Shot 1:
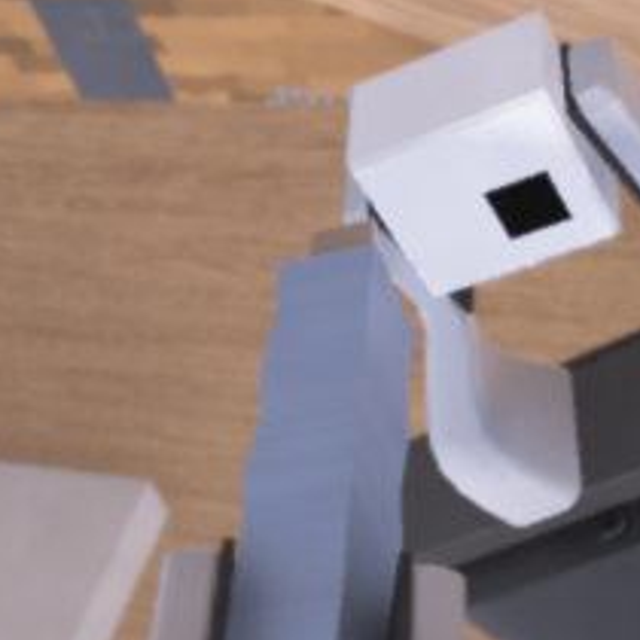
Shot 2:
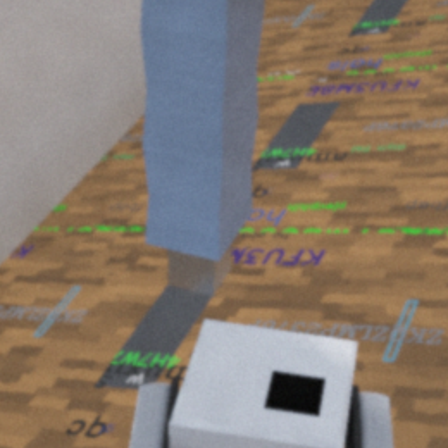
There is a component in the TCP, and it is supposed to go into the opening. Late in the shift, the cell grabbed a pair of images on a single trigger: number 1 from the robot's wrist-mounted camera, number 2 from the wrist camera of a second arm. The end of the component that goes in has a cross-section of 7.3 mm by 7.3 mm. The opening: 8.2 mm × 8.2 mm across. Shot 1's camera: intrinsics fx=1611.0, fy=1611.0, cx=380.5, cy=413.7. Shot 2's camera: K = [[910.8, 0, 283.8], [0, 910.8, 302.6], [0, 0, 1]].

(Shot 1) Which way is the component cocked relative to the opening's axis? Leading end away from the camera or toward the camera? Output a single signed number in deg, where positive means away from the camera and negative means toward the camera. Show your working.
If it were straight, the component would be seen about 42° from end-on
It's seen about 40° from end-on
Its tail end leans 42 - 40 = 2° toward the camera, so its leading end points away from the camera
Answer: +2
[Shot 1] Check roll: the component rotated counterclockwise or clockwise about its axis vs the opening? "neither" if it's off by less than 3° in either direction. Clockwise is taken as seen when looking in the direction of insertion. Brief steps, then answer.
Across its leading end, its midline runs from [323, 254] to [384, 241]
Matched to the opening, that would run from [325, 258] to [382, 237]
So it's rolled about 9° clockwise
Answer: Clockwise
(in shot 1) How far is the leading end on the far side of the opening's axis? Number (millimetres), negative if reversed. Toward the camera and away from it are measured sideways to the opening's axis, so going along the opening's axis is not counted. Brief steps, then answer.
Shot 1: leading end at [353, 248], opening at [528, 206]
Shot 2: leading end at [199, 278], opening at [295, 393]
Let g be the gap along the axis, d the offset away from shot 1's camera, and s the offset to the right in shot 1
s ≈ -19.9 mm
In shot 1 it looks 3.9 mm out along the axis: 0.64 g + 0.76 d + 0.06 s = 3.9
In shot 2 it looks 15.7 mm out along the axis: 0.71 g - 0.6 d - 0.36 s = 15.7
Solving: g = 10.3 mm, d = -2.0 mm
Answer: -2.0
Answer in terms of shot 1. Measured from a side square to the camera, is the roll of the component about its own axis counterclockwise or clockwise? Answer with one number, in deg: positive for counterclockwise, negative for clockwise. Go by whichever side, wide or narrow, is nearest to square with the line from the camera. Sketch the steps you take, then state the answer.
Across its leading end, its midline runs from [323, 254] to [384, 241]
Square to the camera, that would run from [321, 244] to [385, 251]
So it's rolled about 24° counterclockwise
Answer: +24
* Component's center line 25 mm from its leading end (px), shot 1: [336, 405]
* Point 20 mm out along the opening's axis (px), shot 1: [532, 324]
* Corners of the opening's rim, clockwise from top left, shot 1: [481, 193], [546, 169], [574, 218], [510, 241]
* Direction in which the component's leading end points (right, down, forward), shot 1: [0.06, -0.71, 0.70]
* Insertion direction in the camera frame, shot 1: [0.04, -0.74, 0.68]
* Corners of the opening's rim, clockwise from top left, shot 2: [272, 370], [326, 378], [319, 417], [263, 408]
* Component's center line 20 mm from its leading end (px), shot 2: [202, 159]
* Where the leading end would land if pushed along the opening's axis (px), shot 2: [199, 329]
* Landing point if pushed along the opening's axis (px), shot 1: [358, 189]
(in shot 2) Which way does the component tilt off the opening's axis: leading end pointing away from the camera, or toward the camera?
Toward
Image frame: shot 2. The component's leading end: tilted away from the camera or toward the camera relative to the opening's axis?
Toward
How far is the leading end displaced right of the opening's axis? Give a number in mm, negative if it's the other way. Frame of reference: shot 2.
-15.1
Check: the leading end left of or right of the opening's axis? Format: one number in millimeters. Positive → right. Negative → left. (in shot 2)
-15.1
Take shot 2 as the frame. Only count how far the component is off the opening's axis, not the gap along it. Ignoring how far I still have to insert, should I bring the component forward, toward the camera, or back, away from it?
I should bring it forward.
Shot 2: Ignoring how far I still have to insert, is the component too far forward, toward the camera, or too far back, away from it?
It's too far back.
